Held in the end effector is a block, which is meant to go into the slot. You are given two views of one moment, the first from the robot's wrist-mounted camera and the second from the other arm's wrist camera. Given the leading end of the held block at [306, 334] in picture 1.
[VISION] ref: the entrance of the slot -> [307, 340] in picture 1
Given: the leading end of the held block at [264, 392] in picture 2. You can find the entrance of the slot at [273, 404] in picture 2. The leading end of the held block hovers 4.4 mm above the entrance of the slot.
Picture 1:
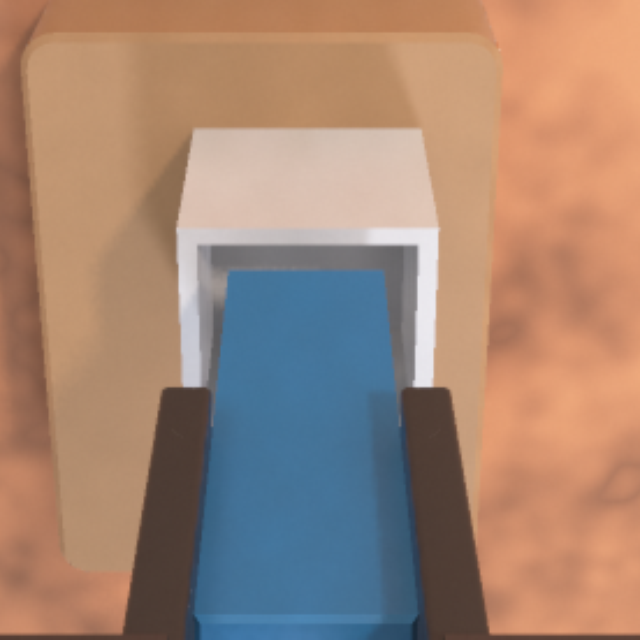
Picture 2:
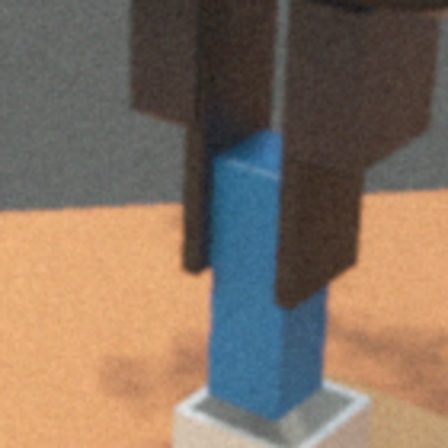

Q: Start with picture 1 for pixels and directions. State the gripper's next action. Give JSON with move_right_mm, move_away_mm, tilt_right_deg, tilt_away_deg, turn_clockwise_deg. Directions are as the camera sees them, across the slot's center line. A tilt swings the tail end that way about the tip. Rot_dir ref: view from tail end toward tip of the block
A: {"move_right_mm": 0.2, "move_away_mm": 3.6, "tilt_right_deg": 0, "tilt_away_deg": 0, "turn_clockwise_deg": 0}
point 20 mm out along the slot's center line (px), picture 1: [308, 457]
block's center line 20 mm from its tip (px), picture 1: [306, 453]
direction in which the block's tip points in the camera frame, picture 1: [0.00, -0.38, 0.93]
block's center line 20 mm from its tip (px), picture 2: [269, 298]
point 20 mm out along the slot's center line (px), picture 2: [278, 311]
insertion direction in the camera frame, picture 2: [0.01, 0.91, 0.42]
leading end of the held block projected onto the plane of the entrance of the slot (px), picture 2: [263, 412]
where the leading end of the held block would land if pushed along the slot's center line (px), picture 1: [306, 311]
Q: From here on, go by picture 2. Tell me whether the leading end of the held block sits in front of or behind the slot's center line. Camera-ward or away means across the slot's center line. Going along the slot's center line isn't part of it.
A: in front
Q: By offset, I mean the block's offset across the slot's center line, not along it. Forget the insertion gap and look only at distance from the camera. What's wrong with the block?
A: Too close to the camera.
